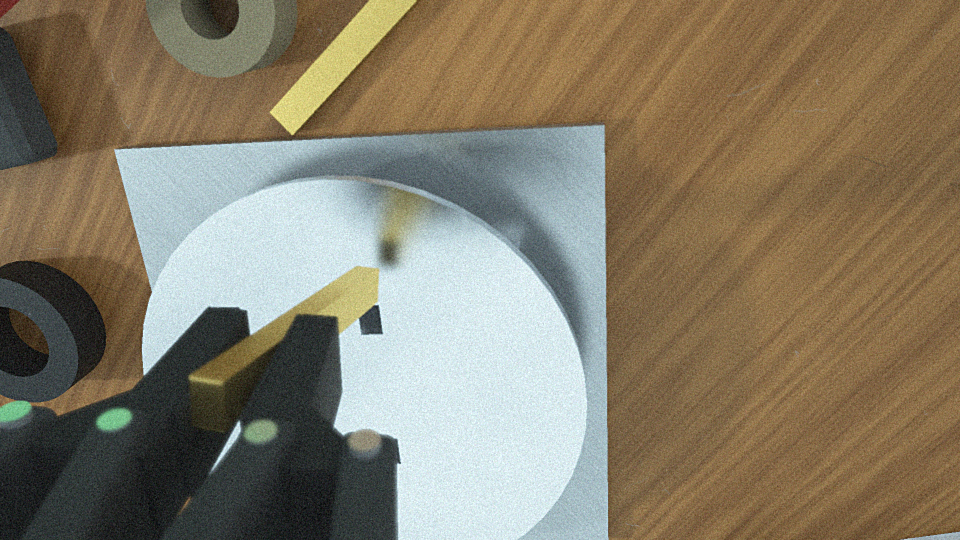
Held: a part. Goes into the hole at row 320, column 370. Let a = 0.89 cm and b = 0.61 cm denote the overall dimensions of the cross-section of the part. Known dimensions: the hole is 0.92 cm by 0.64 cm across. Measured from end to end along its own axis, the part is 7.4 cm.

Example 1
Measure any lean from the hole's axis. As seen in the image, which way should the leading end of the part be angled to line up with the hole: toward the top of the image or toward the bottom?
top
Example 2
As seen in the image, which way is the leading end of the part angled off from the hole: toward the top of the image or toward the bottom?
bottom
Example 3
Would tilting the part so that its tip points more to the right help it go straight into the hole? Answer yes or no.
no
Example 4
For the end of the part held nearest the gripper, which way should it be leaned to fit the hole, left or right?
right
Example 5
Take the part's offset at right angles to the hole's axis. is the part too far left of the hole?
no
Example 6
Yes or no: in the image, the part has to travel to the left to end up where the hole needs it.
Yes
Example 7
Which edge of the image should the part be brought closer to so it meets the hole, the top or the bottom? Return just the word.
bottom
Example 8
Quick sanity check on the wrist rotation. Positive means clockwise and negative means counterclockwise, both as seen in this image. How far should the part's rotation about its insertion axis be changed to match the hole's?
-8°
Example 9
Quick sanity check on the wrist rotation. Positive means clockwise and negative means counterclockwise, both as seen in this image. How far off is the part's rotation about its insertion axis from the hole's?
8°
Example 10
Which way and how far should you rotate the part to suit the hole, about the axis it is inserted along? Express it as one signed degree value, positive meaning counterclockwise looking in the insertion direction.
+8°
